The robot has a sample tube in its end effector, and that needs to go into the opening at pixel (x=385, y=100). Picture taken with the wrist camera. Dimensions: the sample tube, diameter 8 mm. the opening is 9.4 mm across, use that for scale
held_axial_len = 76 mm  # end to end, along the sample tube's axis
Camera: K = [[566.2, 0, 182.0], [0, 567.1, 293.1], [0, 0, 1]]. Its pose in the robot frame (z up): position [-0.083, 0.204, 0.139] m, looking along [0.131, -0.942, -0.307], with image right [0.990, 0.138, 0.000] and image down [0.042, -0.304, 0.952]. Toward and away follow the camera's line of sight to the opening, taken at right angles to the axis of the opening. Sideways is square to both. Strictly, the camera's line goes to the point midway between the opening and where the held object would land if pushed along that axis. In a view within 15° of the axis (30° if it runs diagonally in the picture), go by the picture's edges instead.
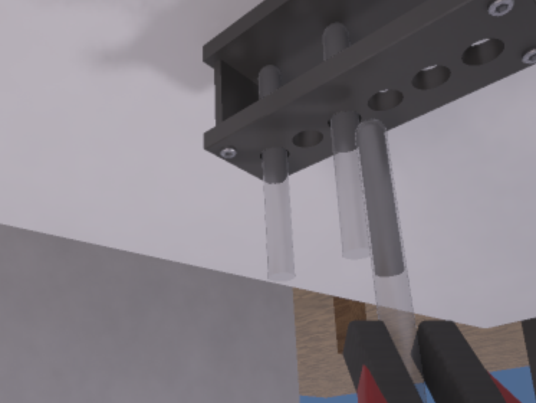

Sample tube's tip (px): (369,121)
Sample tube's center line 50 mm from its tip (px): (393,302)
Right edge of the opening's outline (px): (403,96)
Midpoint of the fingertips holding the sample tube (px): (396,338)
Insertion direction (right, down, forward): [0.00, -0.95, 0.31]
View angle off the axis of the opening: 56°
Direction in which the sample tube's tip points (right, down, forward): [-0.02, -0.95, 0.31]
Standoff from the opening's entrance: 9 mm
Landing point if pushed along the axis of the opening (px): (365,93)
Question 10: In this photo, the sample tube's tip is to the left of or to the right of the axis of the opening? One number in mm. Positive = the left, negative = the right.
5
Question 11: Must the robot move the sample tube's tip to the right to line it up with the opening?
Yes
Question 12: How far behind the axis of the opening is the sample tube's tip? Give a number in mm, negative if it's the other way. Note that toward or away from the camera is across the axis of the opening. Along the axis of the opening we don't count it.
-5
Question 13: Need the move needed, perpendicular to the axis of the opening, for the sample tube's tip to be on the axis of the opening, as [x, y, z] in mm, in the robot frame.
[6.7, -2.1, 0.0]
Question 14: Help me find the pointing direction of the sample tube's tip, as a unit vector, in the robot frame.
[-0.02, 0.00, -1.00]
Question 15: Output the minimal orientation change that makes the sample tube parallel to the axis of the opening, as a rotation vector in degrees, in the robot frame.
[0, -1, 0]
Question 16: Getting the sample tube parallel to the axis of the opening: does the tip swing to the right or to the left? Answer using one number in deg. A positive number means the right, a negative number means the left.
1
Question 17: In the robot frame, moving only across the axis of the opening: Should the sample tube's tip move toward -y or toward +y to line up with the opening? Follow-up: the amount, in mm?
-y, 2 mm
